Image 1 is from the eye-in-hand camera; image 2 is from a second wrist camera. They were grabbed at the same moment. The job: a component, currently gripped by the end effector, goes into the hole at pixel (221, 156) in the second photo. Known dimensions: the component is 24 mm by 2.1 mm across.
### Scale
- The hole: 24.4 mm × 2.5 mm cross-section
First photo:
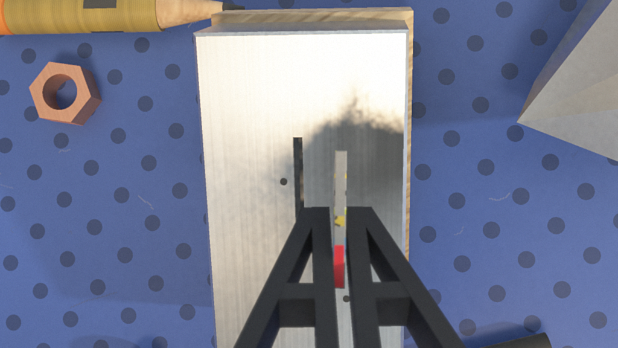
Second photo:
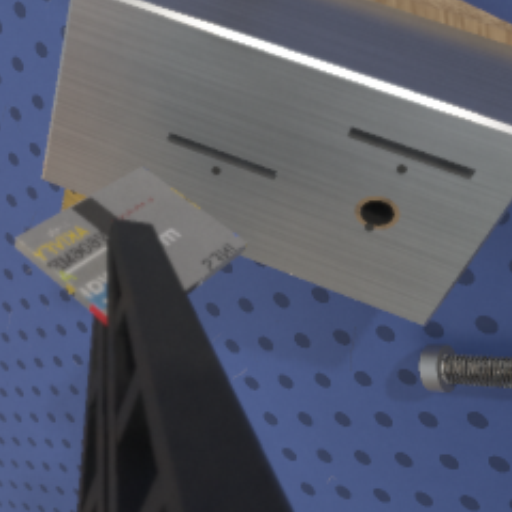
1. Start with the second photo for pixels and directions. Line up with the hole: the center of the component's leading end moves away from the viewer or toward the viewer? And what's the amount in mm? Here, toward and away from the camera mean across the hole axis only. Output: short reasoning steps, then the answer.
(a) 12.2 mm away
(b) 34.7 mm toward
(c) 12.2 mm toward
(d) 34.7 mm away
The second photo: leading end at x=192, y=207, hole at x=221, y=156
The first photo: leading end at x=337, y=223, hole at x=298, y=181
Let g be the gap along the axis, d the offset away from the second photo's camera, and s the offset to the right in the second photo
s ≈ -1.3 mm
In the second photo it looks 10.2 mm out along the axis: 0.61 g + 0.79 d = 10.2
In the first photo it looks 11.2 mm across the axis (right is positive): -0.95 d + 0.3 s = 11.2
Solving: g = 32.5 mm, d = -12.2 mm
Answer: a
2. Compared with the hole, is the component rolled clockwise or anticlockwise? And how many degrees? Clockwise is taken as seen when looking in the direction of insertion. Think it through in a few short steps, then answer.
Across its leading end, its midline runs from x=141, y=170 to x=246, y=246
Matched to the hole, that would run from x=141, y=170 to x=246, y=245
So it's rolled about 1° clockwise
Answer: Clockwise, 1°
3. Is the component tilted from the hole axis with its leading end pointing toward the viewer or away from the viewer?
Away
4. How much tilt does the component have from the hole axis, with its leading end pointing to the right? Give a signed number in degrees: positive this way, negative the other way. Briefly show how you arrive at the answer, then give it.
Leading end at x=192, y=207
30 mm back along its center line: x=77, y=282
If it were straight, that would be at x=138, y=328
The difference has a component of 74.8 px to the left
At about 6.61 px/mm, that's 74.8 / 6.61 = 11.3 mm
Its tail end leans asin(11.3 / 30) = 22° that way, so its leading end points to the right
Answer: 22
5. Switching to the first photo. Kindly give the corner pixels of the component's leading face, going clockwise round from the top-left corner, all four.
x=333, y=168, x=343, y=168, x=341, y=278, x=332, y=277
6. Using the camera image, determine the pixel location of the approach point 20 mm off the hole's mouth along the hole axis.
x=289, y=206
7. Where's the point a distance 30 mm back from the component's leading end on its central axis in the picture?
x=339, y=219
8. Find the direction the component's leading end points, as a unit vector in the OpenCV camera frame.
[0.03, 0.09, 1.00]
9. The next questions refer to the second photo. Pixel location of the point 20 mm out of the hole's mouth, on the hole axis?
x=196, y=213
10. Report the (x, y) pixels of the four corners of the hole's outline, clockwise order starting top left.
x=169, y=132, x=277, y=171, x=274, y=180, x=166, y=141
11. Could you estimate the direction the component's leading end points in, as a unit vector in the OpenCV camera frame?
[0.66, -0.38, 0.65]
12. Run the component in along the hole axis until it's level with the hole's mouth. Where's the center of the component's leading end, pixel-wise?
x=234, y=110
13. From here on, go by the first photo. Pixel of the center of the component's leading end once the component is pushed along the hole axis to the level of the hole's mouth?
x=344, y=179
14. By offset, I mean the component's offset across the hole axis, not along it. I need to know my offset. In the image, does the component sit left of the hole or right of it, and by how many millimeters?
Right of it, 11.6 mm
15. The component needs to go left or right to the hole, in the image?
Left
